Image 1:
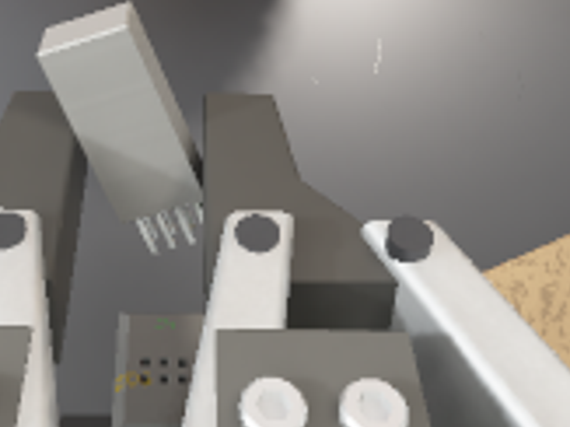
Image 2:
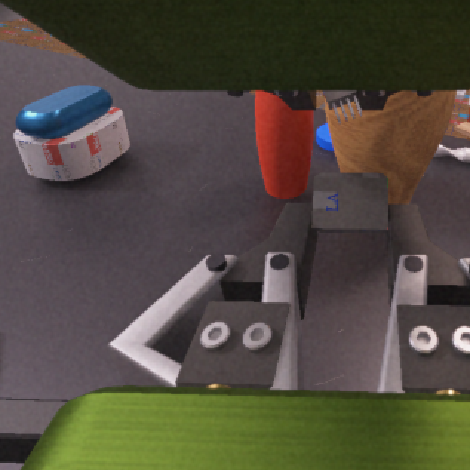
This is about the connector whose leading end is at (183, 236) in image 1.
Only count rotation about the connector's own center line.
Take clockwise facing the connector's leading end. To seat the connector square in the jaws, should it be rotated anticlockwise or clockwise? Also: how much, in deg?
0.8 degrees clockwise
